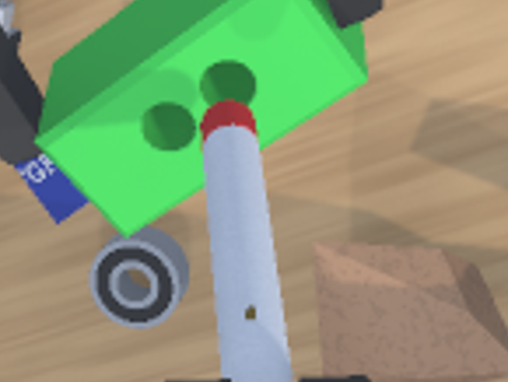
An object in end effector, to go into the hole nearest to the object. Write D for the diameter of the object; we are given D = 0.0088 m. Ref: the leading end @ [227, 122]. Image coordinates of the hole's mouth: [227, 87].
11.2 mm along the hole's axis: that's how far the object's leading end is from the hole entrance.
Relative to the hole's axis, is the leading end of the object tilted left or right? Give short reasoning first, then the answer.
Leading end at [227, 122]
50 mm back along its center line: [249, 314]
If it were straight, that would be at [218, 314]
The difference has a component of 31.0 px right
At about 7.56 px/mm, that's 31.0 / 7.56 = 4.1 mm
Its tail end leans asin(4.1 / 50) = 5° that way, so its leading end points left
Answer: Left
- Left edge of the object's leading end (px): [206, 122]
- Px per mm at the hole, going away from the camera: 5.6
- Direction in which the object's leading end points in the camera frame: [-0.01, -0.70, 0.71]
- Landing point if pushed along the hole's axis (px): [228, 87]
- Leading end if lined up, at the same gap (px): [226, 122]
